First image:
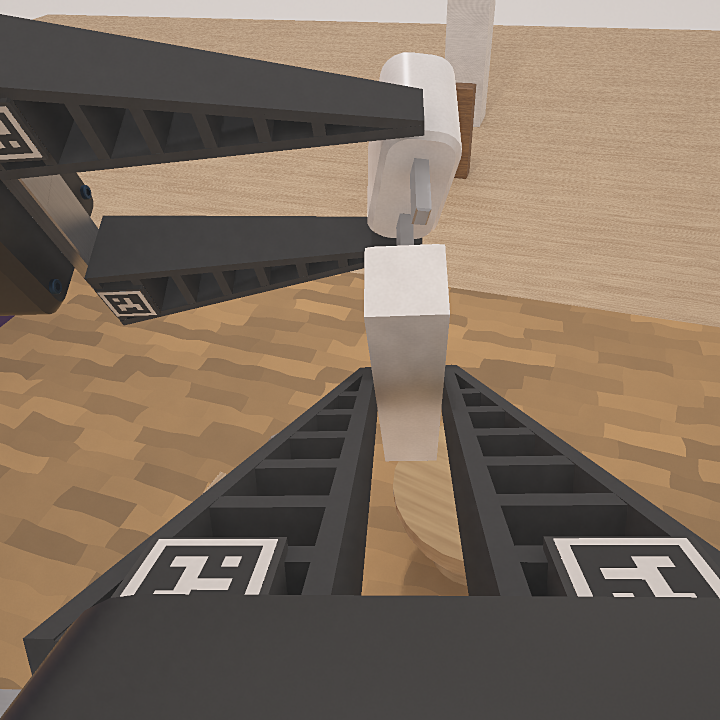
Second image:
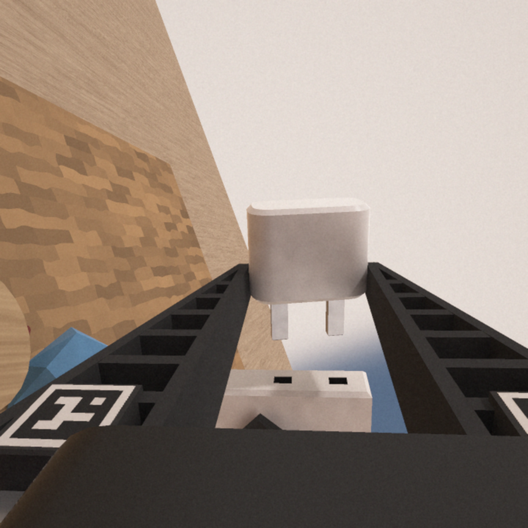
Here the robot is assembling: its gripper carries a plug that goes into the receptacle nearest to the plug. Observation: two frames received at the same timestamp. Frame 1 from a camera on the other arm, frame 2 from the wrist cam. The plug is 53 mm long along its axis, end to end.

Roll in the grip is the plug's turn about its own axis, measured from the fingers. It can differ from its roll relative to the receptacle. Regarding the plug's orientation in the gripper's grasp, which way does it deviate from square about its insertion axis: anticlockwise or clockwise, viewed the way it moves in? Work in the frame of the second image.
Anticlockwise
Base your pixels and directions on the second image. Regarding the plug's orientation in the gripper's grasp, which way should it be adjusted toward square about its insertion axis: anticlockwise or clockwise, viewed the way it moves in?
Clockwise
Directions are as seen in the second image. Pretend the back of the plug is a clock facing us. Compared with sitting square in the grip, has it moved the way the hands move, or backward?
It has moved backward, 12°.
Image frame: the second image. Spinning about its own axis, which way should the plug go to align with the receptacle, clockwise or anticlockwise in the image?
It should go clockwise.
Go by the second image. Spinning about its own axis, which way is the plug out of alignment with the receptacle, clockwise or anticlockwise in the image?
It's out anticlockwise.
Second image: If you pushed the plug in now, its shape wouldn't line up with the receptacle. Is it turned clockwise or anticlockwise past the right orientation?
It's turned anticlockwise past it.
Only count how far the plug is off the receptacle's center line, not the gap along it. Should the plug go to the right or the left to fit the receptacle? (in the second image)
It should go to the right.
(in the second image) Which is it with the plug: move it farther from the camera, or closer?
Move it closer to the camera, 2.5 mm.
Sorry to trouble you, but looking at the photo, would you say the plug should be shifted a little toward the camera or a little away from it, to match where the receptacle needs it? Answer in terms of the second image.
toward
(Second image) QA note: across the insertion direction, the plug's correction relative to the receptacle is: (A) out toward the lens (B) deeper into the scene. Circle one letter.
A
